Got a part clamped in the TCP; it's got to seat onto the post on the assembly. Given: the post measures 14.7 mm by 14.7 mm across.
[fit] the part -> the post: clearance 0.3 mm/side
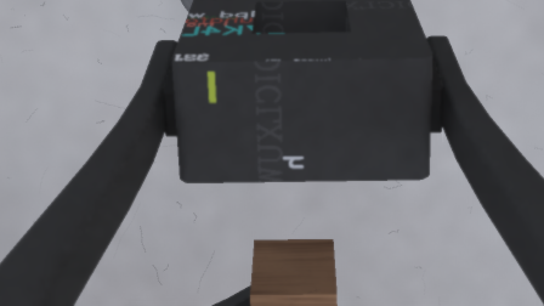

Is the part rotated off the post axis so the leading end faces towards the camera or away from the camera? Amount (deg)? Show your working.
Leading end at (303, 124)
10 mm back along its center line: (302, 69)
If it were straight, that would be at (302, 70)
The difference has a component of 1.5 px away from the camera
At about 2.71 px/mm, that's 1.5 / 2.71 = 0.6 mm
Its tail end leans asin(0.6 / 10) = 3° that way, so its leading end points towards the camera
So: 3 deg towards
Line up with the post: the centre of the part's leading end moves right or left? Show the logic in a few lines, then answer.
Leading end at (303, 124), post at (293, 265)
Gap along the axis ≈ 27.2 mm
Pushed straight on, it lands at (305, 259)
Its miss has a component of 12.2 px right
Scale that way ≈ 5.64 px/mm
Offset = 12.2 / 5.64 = 2.2 mm
So: left
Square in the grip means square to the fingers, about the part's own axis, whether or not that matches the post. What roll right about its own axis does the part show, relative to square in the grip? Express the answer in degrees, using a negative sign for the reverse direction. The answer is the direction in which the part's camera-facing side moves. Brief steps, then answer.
Across its leading end, its midline runs from (192, 126) to (414, 122)
Square in the fingers, that would run from (192, 126) to (414, 122)
So it's rolled about 0°
So: 0
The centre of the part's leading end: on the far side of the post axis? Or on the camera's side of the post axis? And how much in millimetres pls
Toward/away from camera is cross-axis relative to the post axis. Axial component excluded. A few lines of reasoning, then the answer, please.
Leading end at (303, 124), post at (293, 265)
Gap along the axis ≈ 27.2 mm
Pushed straight on, it lands at (305, 259)
Its miss has a component of 6.1 px away from the camera
Scale that way ≈ 3.73 px/mm
Offset = 6.1 / 3.73 = 1.6 mm
So: 1.6 mm to the far side
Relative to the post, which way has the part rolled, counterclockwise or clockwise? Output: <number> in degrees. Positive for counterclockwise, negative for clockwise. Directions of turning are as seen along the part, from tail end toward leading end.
0
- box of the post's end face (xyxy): [250, 238, 337, 295]
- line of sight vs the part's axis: 63 deg
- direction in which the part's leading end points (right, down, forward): [0.02, 0.96, 0.27]
